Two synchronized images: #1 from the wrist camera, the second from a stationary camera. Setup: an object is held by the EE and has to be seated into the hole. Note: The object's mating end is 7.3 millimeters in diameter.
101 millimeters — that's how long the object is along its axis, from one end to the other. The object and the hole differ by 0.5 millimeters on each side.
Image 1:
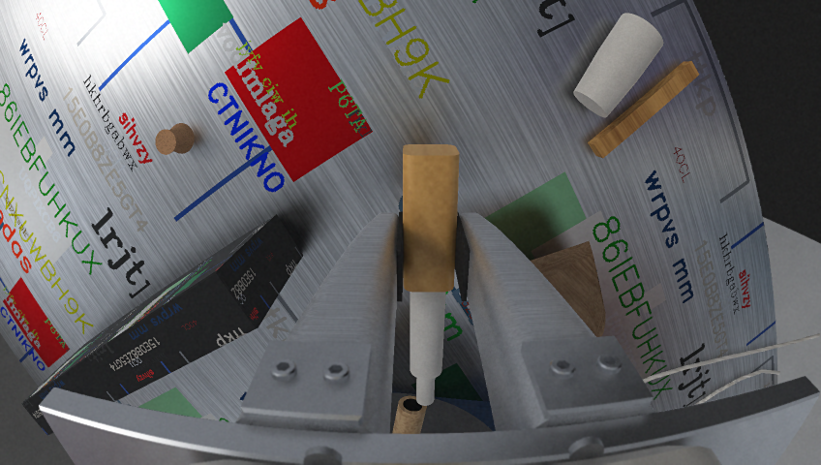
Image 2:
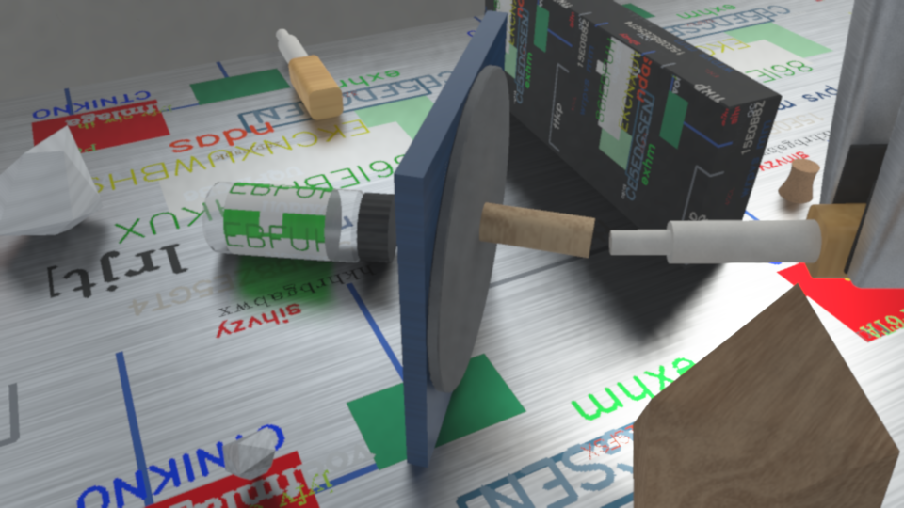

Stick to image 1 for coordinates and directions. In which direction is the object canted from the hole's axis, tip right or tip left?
right
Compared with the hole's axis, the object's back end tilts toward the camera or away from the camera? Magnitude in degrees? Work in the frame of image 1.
toward, 6 degrees
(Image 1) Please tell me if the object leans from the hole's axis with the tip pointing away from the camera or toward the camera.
away
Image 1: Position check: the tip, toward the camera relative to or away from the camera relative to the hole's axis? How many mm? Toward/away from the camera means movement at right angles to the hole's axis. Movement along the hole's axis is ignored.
toward, 1.8 mm
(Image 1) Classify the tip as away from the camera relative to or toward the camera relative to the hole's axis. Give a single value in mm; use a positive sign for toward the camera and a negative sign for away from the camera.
1.8
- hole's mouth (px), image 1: (412, 404)
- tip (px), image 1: (425, 399)
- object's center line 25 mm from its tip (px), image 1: (426, 353)
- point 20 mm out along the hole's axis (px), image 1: (420, 367)
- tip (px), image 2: (610, 242)
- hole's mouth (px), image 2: (591, 238)
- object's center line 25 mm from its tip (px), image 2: (697, 242)
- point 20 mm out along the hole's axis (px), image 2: (659, 248)
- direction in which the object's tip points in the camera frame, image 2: [-0.99, 0.00, 0.11]
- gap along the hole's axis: 5.7 mm
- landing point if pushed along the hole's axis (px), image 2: (591, 239)
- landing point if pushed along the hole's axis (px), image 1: (422, 409)
